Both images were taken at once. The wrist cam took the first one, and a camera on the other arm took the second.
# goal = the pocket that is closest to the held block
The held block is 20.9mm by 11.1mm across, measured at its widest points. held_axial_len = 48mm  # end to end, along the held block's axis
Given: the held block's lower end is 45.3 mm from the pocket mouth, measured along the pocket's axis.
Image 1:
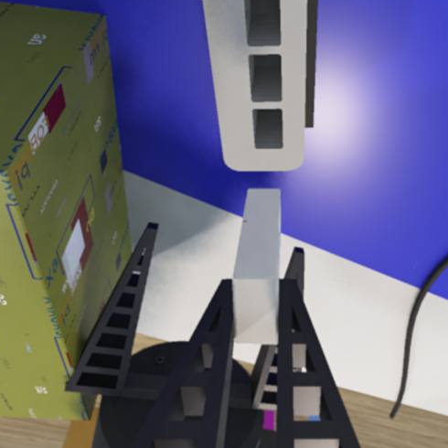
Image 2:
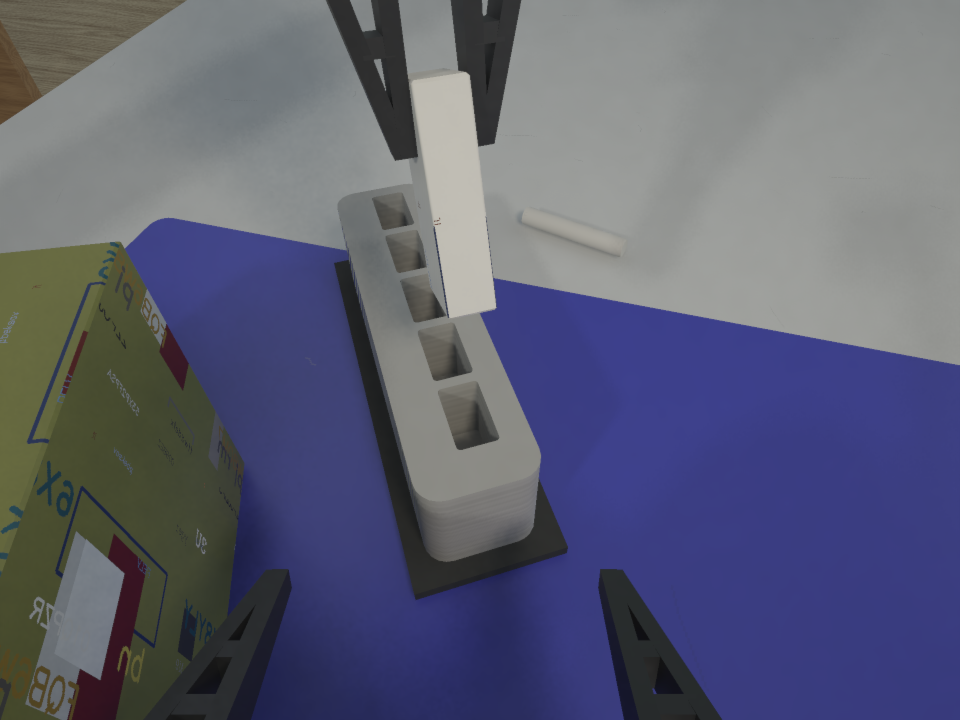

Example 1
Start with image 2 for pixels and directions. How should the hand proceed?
Swing the held block's rear end 5° right and 20° closer to the camera, pivoting on its leading end. Then guide it straight in.
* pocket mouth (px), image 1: x=268, y=129
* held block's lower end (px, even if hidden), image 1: x=264, y=215
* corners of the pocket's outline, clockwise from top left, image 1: x=251, y=108, x=282, y=108, x=283, y=148, x=254, y=149
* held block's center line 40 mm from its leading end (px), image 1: x=257, y=292
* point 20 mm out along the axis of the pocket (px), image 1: x=266, y=163
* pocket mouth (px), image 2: x=467, y=414
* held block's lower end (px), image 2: x=462, y=298
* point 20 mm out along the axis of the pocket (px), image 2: x=465, y=368
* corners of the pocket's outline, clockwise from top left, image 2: x=436, y=390, x=476, y=380, x=500, y=439, x=457, y=451
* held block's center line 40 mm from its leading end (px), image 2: x=435, y=115
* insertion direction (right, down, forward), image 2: [0.01, 0.66, 0.76]
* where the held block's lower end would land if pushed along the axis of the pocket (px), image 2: x=467, y=414
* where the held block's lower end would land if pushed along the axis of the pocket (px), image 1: x=268, y=129
